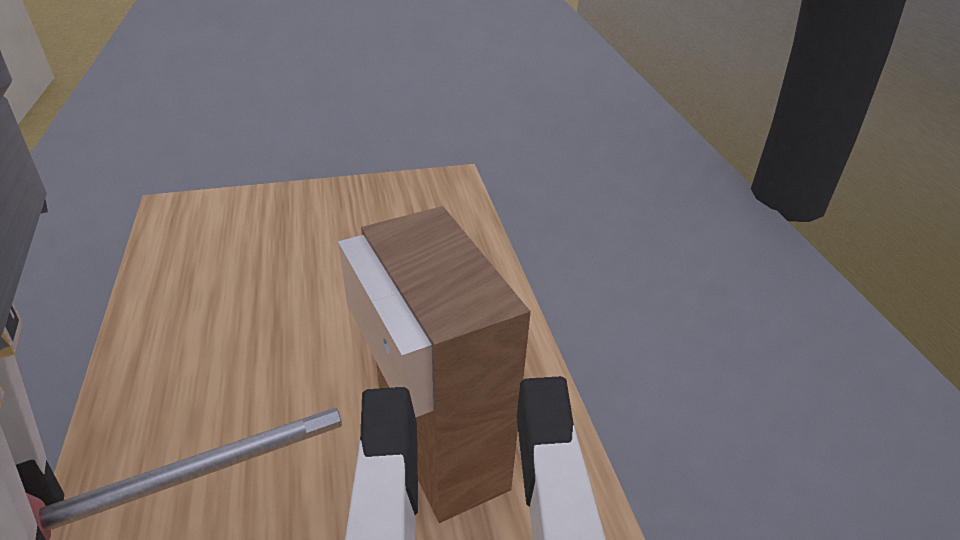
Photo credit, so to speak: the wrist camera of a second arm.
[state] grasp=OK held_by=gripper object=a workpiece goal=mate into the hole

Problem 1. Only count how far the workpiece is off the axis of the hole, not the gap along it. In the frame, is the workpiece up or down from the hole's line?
It's down from the line in the frame.

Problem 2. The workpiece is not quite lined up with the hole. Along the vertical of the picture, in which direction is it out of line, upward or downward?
Downward

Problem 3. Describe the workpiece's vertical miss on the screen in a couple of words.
Too far down

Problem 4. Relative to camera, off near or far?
Near

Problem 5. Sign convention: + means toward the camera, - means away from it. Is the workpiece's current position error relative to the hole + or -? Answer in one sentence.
The error is +.

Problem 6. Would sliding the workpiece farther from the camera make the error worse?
No
